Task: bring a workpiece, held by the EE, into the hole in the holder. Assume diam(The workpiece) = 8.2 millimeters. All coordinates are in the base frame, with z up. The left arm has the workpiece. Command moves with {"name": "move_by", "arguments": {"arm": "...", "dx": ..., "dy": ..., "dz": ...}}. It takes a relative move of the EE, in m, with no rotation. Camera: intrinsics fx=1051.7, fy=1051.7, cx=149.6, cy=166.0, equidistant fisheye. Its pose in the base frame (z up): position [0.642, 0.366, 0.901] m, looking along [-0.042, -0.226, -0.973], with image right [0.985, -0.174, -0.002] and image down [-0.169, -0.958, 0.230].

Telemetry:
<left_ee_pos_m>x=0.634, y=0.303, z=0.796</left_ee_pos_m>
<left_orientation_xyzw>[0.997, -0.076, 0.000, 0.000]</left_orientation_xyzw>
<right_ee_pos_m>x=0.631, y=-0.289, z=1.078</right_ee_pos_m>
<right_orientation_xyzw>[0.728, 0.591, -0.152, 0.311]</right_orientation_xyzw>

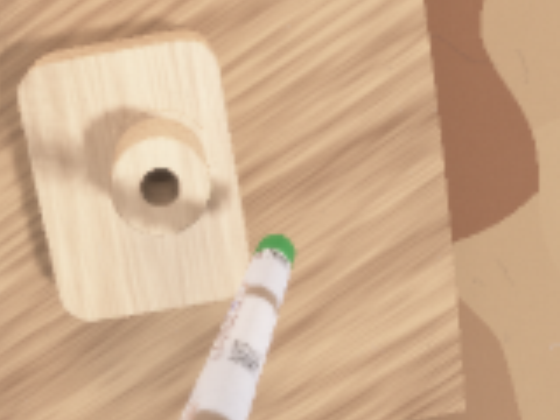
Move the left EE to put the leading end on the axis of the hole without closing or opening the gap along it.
{"name": "move_by", "arguments": {"arm": "left", "dx": -0.022, "dy": 0.015, "dz": 0.000}}
